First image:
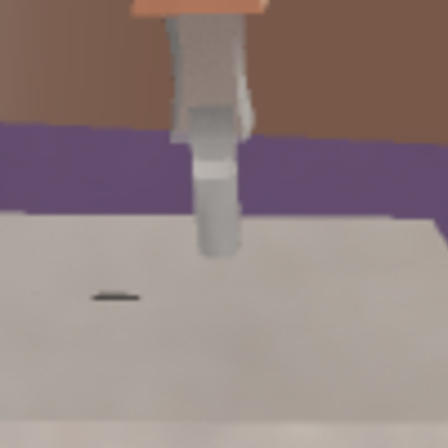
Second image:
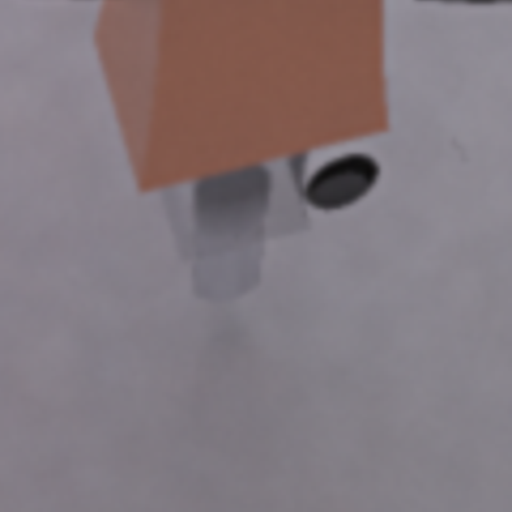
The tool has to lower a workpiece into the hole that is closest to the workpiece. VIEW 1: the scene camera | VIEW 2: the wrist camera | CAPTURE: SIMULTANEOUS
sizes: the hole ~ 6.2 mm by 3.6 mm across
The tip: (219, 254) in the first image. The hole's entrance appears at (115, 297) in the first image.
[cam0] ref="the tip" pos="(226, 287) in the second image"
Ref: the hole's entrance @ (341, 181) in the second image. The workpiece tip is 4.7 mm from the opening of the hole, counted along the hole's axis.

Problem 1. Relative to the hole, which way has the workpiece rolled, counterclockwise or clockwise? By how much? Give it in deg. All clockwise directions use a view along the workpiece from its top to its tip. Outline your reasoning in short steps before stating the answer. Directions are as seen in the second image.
Across its tip, its midline runs from (200, 294) to (252, 281)
Matched to the hole, that would run from (202, 300) to (249, 276)
So it's rolled about 13° clockwise
Final answer: clockwise, 13°
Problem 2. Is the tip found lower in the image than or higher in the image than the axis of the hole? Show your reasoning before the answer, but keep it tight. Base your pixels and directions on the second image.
Tip at (226, 287), hole at (341, 181)
Gap along the axis ≈ 4.7 mm
Pushed straight in, it lands at (225, 297)
Its miss has a component of 115.3 px down in the image
Scale that way ≈ 12.21 px/mm
Offset = 115.3 / 12.21 = 9.4 mm
Final answer: lower
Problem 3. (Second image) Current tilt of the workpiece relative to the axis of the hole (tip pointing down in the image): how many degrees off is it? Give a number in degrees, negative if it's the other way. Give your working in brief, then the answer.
Tip at (226, 287)
30 mm back along its center line: (238, 109)
If it were straight, that would be at (233, 207)
The difference has a component of 100.6 px up in the image
At about 15.44 px/mm, that's 100.6 / 15.44 = 6.5 mm
Its top leans asin(6.5 / 30) = 13° that way, so its tip points down in the image
Final answer: 13
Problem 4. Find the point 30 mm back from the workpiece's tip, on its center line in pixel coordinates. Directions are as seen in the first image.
(206, 25)
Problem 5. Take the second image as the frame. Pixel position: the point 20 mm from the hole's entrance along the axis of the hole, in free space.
(362, 119)
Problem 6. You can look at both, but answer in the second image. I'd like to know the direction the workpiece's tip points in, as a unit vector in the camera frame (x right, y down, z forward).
[0.01, 0.33, 0.94]
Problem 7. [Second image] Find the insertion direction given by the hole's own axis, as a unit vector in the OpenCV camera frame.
[0.02, 0.11, 0.99]
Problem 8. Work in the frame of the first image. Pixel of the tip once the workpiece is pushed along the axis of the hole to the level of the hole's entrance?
(217, 292)
